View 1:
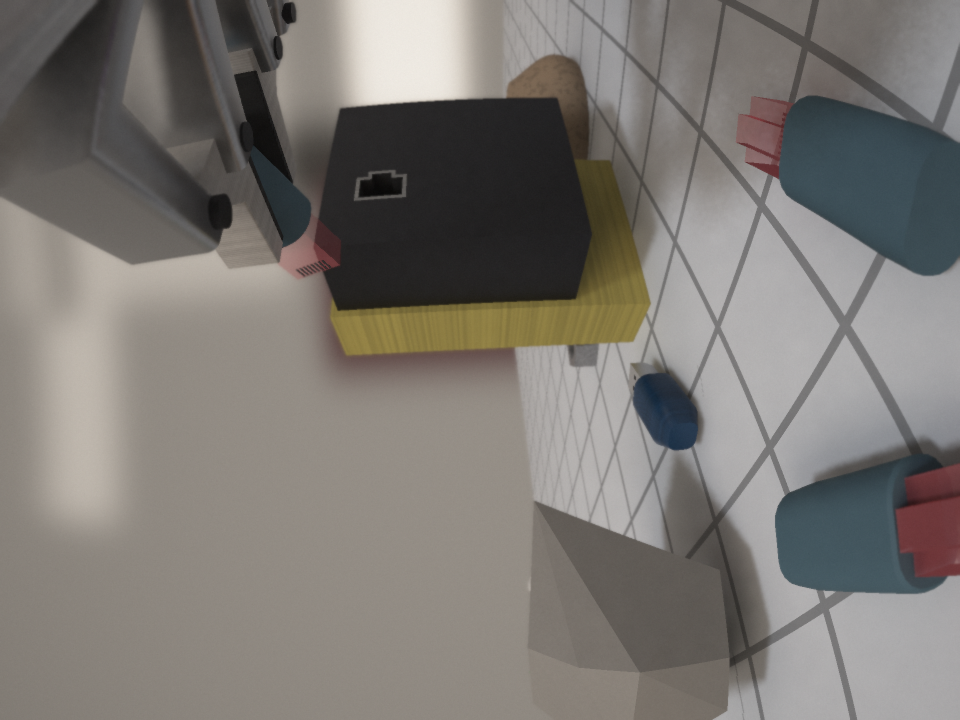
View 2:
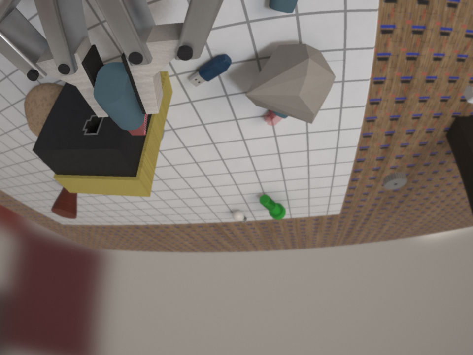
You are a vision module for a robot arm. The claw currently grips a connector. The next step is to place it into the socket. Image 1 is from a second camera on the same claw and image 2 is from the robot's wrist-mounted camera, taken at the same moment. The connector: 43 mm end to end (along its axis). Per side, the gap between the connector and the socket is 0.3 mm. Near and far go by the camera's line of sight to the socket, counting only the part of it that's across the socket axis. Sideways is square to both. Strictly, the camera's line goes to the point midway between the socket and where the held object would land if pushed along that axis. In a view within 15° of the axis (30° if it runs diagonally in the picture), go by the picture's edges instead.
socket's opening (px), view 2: [94, 124]
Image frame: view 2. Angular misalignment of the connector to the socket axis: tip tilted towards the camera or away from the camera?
away
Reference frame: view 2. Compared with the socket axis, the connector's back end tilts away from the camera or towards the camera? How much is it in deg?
towards, 20°
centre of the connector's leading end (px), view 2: [140, 123]
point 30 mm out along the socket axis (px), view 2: [71, 87]
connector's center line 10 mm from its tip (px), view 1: [294, 239]
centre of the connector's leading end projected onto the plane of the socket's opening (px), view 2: [146, 138]
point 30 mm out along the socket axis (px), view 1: [364, 100]
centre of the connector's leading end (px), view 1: [319, 260]
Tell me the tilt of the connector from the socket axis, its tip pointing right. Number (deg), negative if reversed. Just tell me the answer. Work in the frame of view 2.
7
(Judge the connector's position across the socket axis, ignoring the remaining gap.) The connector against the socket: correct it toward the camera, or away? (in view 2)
away
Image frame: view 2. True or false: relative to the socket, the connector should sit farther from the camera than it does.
True
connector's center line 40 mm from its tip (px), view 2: [113, 85]
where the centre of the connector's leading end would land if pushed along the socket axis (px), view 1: [331, 290]
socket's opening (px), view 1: [380, 187]
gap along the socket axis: 12 mm
